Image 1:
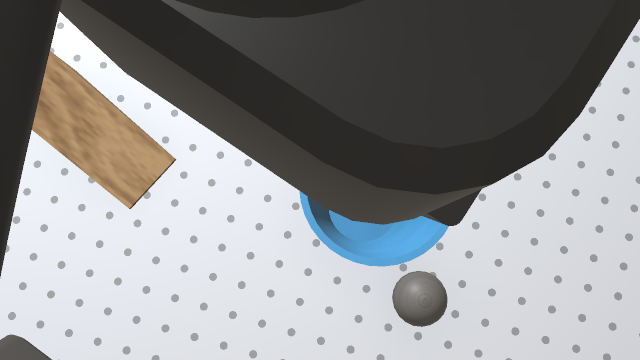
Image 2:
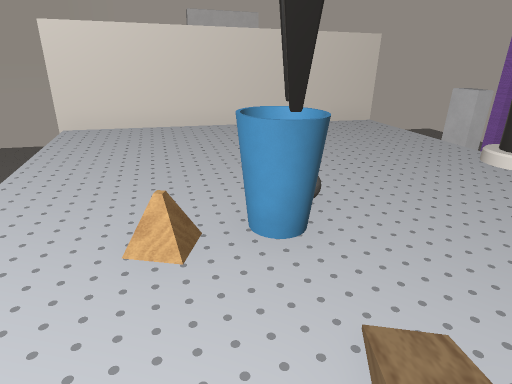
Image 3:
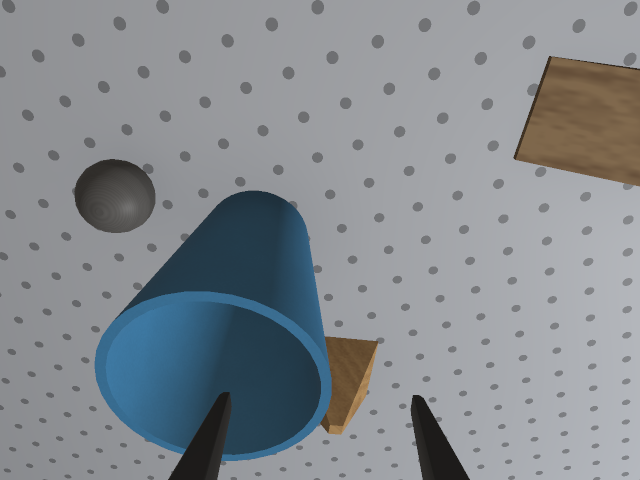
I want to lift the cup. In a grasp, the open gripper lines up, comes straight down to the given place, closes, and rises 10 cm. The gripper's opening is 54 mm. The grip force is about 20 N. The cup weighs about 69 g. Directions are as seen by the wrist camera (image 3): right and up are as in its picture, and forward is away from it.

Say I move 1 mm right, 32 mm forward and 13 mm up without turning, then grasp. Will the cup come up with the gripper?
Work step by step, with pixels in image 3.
Open fingertips: (250, 333) and (394, 335)
Their height above the table: 76 mm
Way in: clear.
The fingers overlap it by 25 mm from their tips.
Width at the pads: 6 mm
Once gripped, the pads press on it about 5° from head-on.
Weight: about 69 g
Center of mass: (242, 291), 35 mm horizontally from the middle of where it's gripped
The pads can hold that.
Answer: Yes
